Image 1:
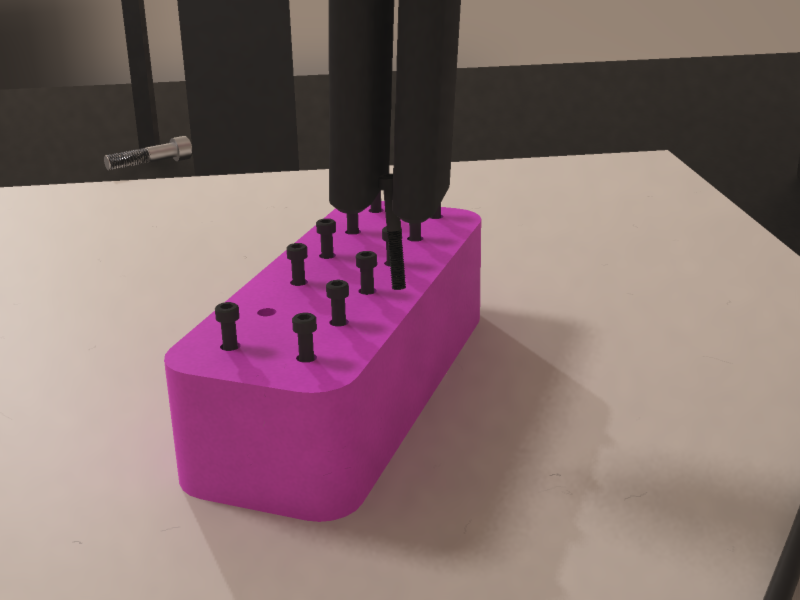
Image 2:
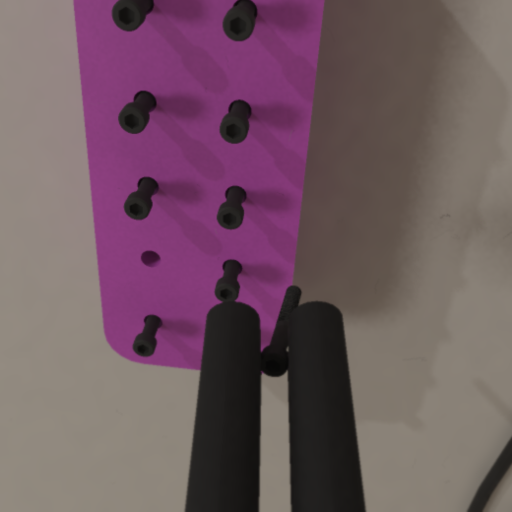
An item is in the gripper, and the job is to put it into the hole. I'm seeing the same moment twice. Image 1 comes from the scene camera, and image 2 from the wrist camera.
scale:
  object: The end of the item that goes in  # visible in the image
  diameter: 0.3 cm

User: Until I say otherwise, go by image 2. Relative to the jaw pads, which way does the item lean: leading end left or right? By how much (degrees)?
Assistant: Right, 10°

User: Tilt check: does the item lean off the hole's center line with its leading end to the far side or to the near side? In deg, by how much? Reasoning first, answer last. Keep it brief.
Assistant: Leading end at [293, 291]
20 mm back along its center line: [276, 354]
If it were straight, that would be at [287, 367]
The difference has a component of 8.4 px to the near side
At about 4.67 px/mm, that's 8.4 / 4.67 = 1.8 mm
Its tail end leans asin(1.8 / 20) = 5° that way, so its leading end points to the far side
Answer: Far side, 5°

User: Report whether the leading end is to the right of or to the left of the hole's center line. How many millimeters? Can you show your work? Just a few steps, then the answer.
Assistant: Leading end at [293, 291], hole at [150, 258]
Gap along the axis ≈ 8.5 mm
Pushed straight in, it lands at [296, 265]
Its miss has a component of 142.7 px right
Scale that way ≈ 5.03 px/mm
Offset = 142.7 / 5.03 = 28.4 mm
Answer: Right, 28.4 mm

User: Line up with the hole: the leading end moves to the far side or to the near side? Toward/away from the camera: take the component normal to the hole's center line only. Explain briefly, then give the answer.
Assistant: Image 2: leading end at [293, 291], hole at [150, 258]
Image 1: leading end at [399, 288], hole at [266, 312]
Let g be the gap along the axis, d the offset away from image 2's camera, and s the offset to the right in image 2
s ≈ 28.4 mm
In image 2 it looks -4.3 mm out along the axis: 0.61 g + 0.78 d - 0.14 s = -4.3
In image 1 it looks 2.8 mm out along the axis: 0.91 g - 0.33 d - 0.26 s = 2.8
Solving: g = 8.6 mm, d = -7.1 mm
Answer: Far side
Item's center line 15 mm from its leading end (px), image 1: [392, 215]
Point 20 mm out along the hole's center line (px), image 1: [259, 223]
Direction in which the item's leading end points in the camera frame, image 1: [0.08, 0.96, 0.28]
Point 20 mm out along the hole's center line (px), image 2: [123, 323]
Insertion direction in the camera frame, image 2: [0.09, -0.54, 0.83]
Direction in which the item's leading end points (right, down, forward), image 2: [0.19, -0.44, 0.88]
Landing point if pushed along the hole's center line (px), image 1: [399, 325]
